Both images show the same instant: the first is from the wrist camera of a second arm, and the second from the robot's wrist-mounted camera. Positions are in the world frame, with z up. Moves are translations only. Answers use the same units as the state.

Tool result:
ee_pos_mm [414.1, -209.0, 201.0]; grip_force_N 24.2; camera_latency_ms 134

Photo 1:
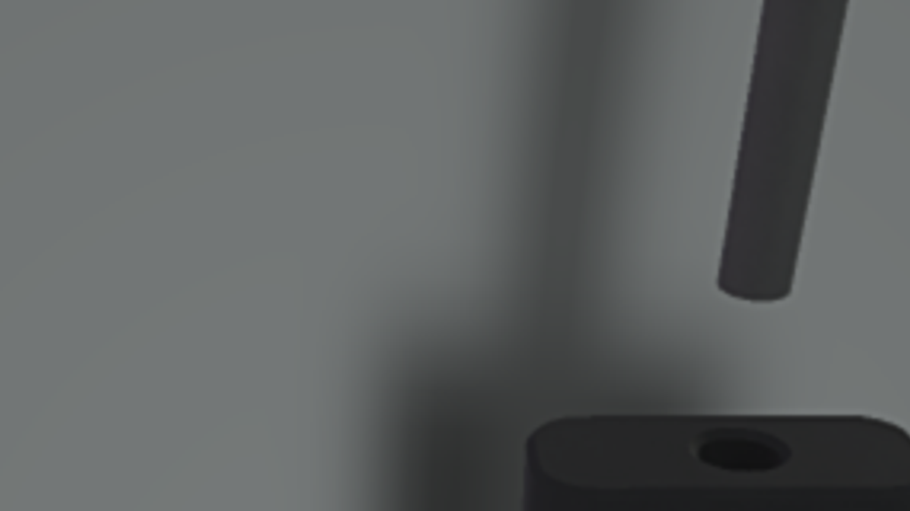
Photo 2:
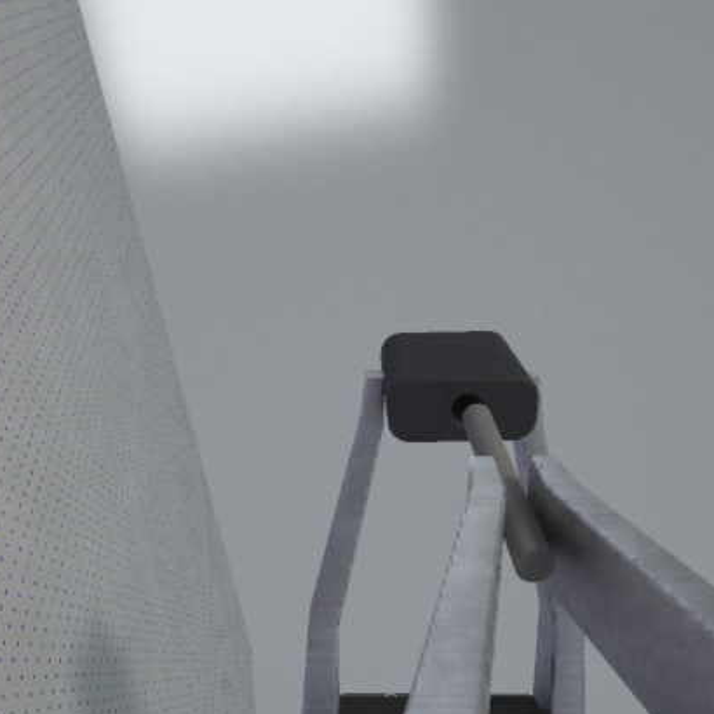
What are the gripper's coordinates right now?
[414.1, -209.0, 201.0]
